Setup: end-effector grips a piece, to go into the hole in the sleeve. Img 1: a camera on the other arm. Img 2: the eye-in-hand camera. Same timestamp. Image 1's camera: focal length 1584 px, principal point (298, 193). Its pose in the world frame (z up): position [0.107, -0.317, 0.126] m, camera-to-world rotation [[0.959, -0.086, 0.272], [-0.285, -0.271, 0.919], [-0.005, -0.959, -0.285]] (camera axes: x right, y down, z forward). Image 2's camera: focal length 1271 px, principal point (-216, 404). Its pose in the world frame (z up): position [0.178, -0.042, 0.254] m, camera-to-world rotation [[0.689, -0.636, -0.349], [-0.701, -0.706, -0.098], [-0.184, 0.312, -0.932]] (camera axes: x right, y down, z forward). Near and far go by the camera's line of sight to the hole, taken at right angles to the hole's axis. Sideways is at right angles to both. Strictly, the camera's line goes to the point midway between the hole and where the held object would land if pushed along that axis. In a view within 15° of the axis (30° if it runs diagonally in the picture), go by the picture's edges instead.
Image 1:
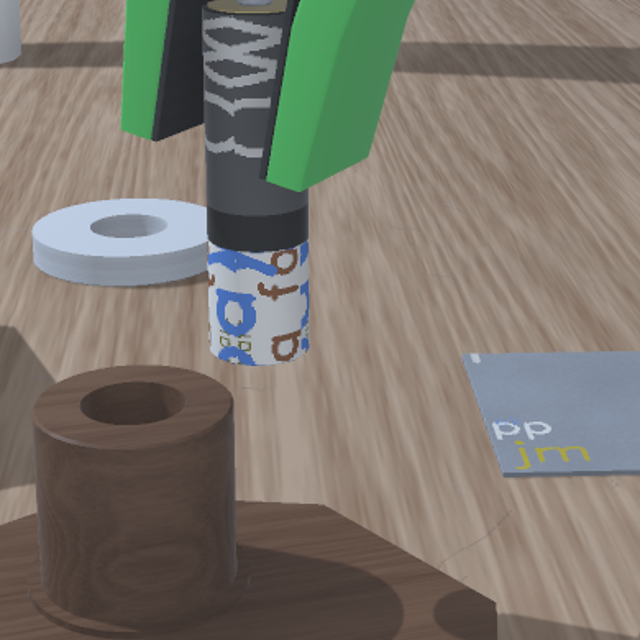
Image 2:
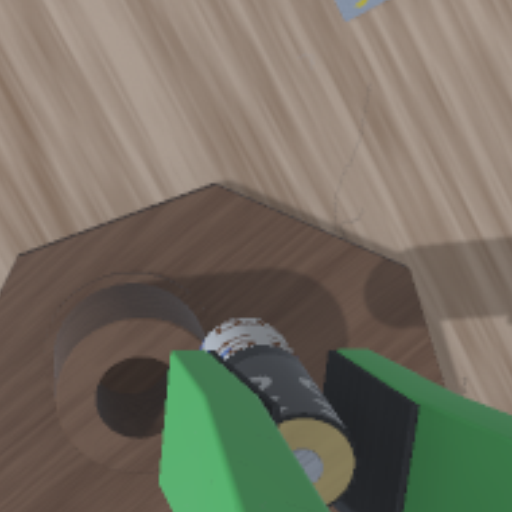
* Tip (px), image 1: (259, 348)
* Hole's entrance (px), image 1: (133, 402)
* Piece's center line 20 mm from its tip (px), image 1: (257, 215)
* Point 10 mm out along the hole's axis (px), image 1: (130, 338)
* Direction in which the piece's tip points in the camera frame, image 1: [0.01, 0.96, 0.28]
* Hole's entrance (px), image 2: (139, 397)
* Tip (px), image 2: (242, 358)
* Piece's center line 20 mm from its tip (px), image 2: (262, 395)
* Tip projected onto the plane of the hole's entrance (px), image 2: (235, 346)
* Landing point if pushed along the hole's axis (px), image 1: (260, 397)
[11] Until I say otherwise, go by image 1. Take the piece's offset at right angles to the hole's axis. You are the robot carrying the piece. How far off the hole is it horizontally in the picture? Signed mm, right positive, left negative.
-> +18 mm
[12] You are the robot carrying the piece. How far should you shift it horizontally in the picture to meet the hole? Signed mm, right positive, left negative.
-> -18 mm
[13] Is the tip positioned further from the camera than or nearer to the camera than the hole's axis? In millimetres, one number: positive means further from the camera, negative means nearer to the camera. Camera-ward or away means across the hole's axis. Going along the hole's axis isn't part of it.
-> 0
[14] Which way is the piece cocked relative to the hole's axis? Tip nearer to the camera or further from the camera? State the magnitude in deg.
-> 0°
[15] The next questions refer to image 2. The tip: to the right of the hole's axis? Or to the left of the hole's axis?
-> Right
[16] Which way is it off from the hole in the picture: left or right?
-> Right
